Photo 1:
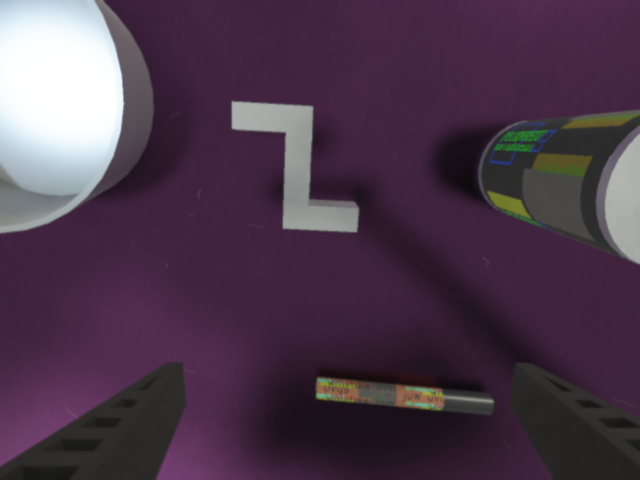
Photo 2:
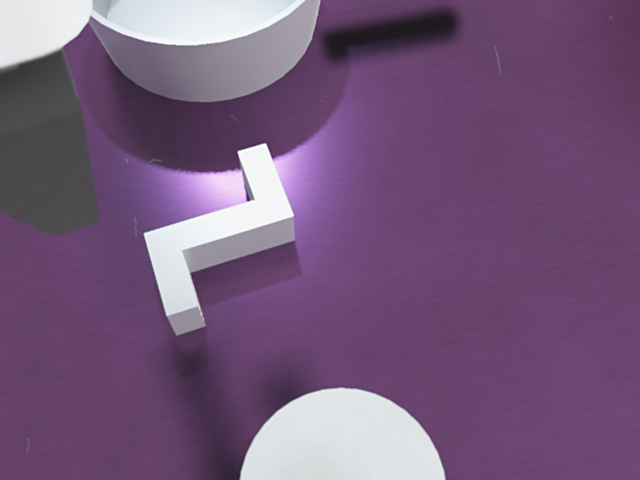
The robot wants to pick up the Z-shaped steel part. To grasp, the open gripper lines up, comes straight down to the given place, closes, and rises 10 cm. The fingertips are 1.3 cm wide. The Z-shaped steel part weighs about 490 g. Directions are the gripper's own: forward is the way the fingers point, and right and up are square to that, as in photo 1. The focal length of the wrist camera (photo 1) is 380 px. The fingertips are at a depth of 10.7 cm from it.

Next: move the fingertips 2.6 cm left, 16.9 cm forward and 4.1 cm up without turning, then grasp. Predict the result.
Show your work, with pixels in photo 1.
Open fingertips: [224, 177] and [359, 178]
Their height above the table: 0.9 cm
Way in: clear.
The fingers overlap it by 1.9 cm from their tips.
Width at the pads: 1.6 cm
Once gripped, the pads press on it head-on.
Weight: about 490 g
Center of mass: [298, 168], 0.7 cm horizontally from the middle of where it's gripped
The pads can hold that.
Answer: It's held firmly, and lifts cleanly.
